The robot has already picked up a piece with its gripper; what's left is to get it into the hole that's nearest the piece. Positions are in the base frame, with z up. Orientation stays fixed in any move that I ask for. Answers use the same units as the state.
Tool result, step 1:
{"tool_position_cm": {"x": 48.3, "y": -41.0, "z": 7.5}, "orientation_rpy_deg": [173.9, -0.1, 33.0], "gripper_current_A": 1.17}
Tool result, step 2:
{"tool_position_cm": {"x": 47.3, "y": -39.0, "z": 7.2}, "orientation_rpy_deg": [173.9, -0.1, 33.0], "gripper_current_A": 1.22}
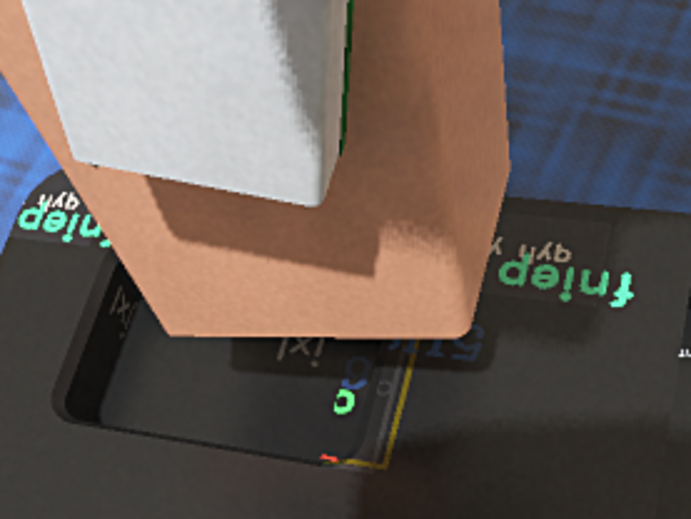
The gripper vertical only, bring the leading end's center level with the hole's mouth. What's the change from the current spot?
{"x": 0.0, "y": 0.0, "z": -1.1}
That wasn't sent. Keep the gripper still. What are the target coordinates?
{"x": 47.3, "y": -39.0, "z": 7.2}
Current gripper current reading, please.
1.22 A
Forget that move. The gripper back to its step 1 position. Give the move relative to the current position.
{"x": 1.0, "y": -2.0, "z": 0.3}
